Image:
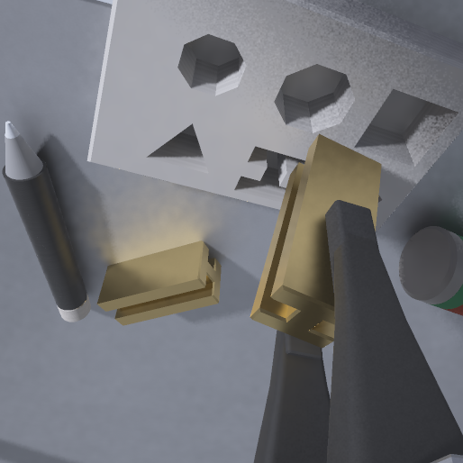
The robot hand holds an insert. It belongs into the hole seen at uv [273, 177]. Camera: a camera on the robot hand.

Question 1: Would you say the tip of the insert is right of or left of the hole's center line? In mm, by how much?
22 mm right
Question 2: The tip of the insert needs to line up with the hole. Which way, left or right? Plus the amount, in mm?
22 mm left
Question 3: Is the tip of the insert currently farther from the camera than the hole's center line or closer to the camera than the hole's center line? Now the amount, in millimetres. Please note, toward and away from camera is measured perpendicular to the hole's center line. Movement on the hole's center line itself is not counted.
11 mm closer
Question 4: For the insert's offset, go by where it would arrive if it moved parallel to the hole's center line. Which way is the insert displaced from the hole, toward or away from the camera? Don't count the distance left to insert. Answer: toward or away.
toward
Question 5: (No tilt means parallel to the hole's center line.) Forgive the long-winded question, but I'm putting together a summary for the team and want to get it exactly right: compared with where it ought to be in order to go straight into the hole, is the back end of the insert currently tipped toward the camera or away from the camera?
Away
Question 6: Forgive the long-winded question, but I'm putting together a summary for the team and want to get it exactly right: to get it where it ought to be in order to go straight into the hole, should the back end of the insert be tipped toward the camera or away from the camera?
Toward
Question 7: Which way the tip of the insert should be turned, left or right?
It should be turned to the left.
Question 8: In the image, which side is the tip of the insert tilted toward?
Right
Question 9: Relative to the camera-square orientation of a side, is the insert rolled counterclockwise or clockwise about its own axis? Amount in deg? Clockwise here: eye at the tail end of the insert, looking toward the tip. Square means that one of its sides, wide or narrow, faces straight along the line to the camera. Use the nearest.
20.7 degrees clockwise
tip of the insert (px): (334, 168)
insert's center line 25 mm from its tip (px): (323, 224)
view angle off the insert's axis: 45.5 degrees
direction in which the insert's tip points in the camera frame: [0.23, -0.72, 0.66]
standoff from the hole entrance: 11 mm
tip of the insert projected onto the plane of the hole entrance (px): (330, 148)
